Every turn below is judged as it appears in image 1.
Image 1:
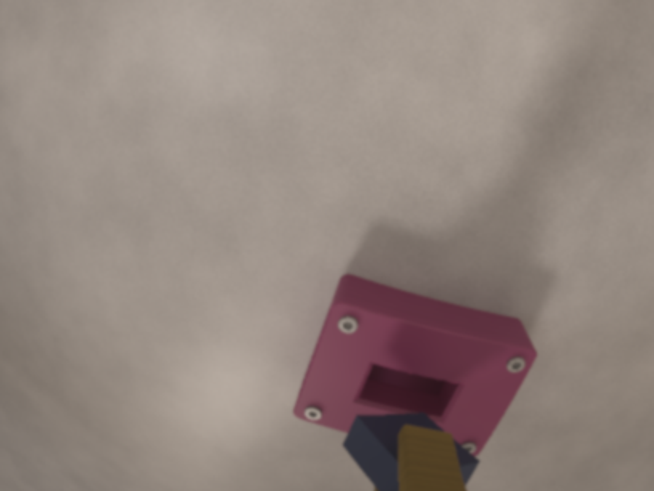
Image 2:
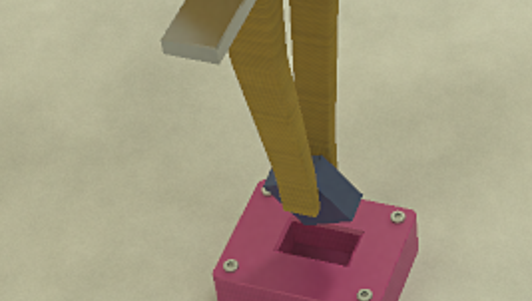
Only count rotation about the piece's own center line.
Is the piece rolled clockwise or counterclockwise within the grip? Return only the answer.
Clockwise

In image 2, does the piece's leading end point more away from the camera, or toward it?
Away

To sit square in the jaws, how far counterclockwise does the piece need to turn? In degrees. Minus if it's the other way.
+7
